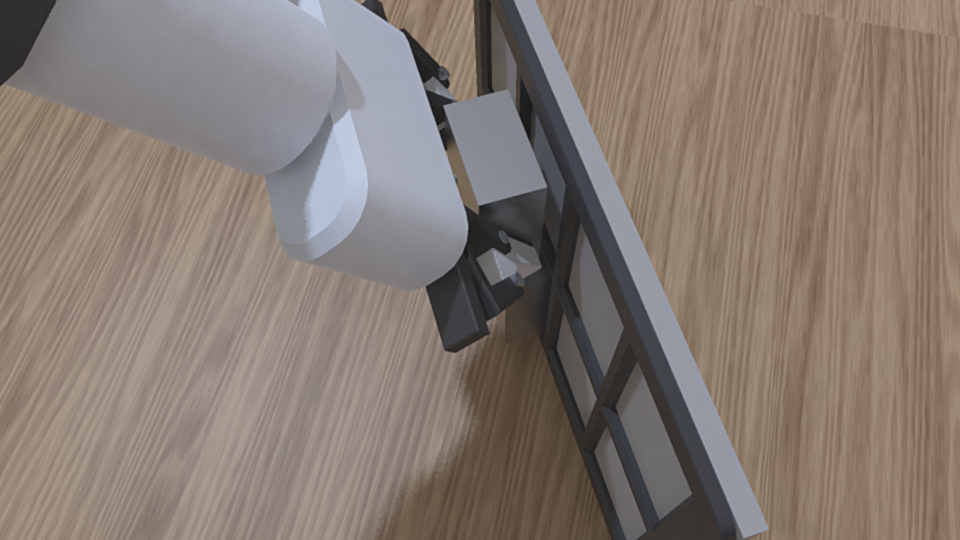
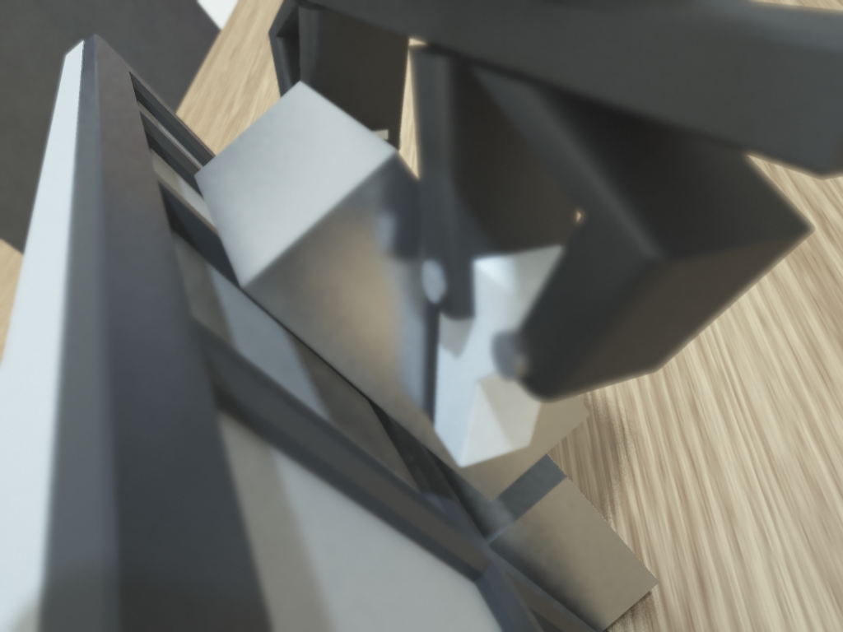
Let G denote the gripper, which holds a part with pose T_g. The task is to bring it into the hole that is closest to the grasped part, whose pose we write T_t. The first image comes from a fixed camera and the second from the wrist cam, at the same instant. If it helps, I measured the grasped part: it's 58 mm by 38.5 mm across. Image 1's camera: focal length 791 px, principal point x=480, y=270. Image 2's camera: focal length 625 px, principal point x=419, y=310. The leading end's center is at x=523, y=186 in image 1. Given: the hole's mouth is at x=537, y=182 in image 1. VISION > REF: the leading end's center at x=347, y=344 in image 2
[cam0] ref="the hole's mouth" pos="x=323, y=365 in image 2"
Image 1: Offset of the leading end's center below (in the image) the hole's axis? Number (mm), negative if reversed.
0.0
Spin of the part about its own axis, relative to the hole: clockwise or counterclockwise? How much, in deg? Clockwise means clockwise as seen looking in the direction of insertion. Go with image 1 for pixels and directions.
0.0°
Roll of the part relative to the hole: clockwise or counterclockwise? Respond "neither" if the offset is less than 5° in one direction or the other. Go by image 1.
neither
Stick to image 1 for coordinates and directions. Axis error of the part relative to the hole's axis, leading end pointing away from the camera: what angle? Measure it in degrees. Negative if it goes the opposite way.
+0.6
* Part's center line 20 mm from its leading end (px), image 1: x=468, y=201
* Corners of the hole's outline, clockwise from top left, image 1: x=522, y=83, x=562, y=183, x=551, y=268, x=518, y=181
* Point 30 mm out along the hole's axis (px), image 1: x=454, y=205
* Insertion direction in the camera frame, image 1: [0.96, -0.27, 0.11]
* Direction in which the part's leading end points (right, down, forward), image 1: [0.96, -0.27, 0.11]
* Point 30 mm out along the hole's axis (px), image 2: x=466, y=240
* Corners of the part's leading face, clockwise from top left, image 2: x=194, y=175, x=399, y=372, x=490, y=502, x=241, y=287
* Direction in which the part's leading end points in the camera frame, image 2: [-0.75, 0.66, 0.01]
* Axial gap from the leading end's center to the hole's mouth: 5.1 mm
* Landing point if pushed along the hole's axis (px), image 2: x=323, y=365
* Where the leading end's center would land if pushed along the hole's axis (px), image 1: x=537, y=182
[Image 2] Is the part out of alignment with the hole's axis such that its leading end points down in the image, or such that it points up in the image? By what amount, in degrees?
Down, 0.5°
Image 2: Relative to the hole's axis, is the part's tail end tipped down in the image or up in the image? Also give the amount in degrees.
Up, 0.5°
